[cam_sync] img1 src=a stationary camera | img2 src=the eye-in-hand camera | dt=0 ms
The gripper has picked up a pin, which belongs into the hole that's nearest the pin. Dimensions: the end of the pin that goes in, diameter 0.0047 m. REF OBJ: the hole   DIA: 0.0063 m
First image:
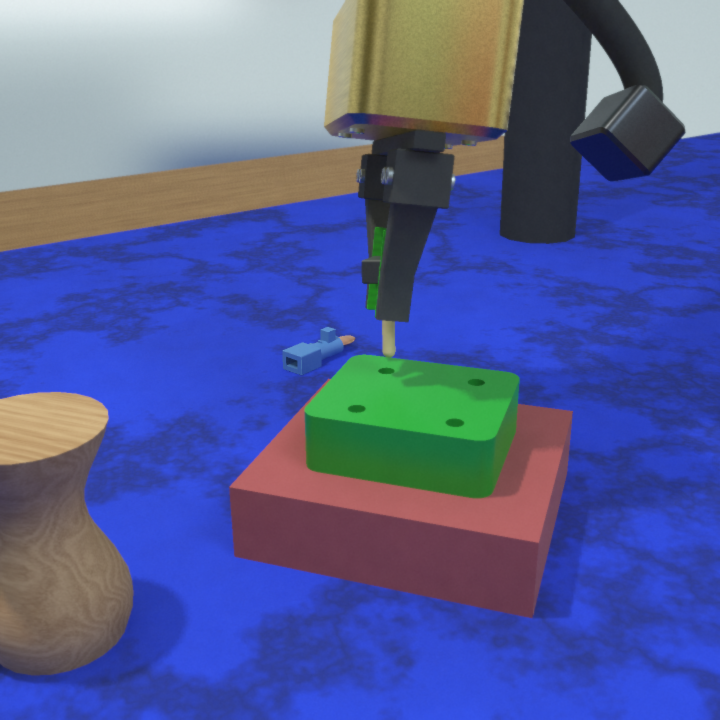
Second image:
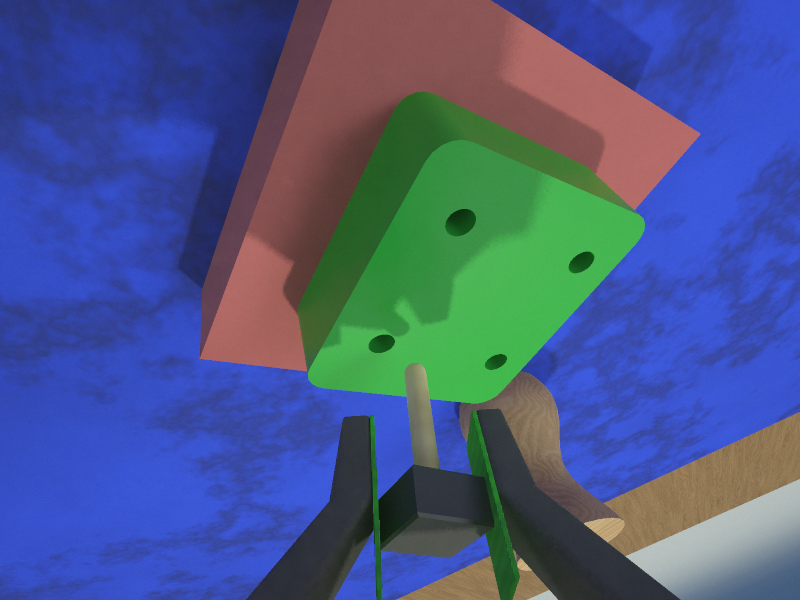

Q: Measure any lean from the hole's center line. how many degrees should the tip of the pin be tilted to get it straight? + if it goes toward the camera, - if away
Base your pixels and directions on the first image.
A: -10°

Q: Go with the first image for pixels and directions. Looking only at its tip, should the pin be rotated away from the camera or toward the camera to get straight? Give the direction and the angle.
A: Away from the camera, 10°

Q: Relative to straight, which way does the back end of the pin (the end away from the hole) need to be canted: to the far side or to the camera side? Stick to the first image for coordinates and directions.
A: Camera side

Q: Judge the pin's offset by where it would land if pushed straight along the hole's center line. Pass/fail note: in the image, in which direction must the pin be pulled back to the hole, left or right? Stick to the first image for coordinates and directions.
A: Left

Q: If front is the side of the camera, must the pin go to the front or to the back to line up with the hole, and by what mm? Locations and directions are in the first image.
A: To the back, 5.4 mm.
